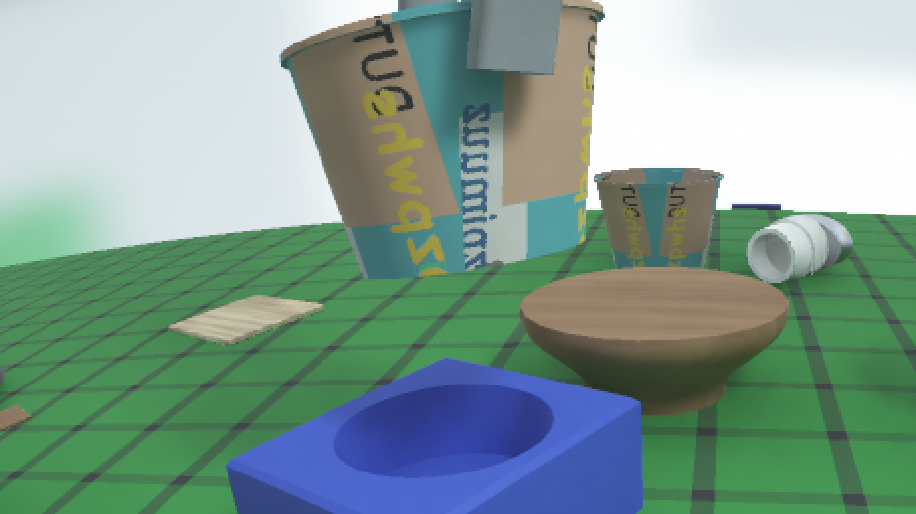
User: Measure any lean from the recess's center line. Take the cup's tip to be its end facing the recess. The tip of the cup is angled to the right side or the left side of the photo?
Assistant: It is angled to the right side.

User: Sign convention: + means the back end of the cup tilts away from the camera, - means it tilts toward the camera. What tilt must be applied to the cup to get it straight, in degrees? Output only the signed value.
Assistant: -5

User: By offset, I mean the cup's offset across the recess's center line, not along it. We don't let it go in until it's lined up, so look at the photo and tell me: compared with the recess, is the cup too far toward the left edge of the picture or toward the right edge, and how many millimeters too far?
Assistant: Toward the right edge, 12.3 mm

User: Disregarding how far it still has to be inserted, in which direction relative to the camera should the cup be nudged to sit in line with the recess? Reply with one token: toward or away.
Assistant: toward
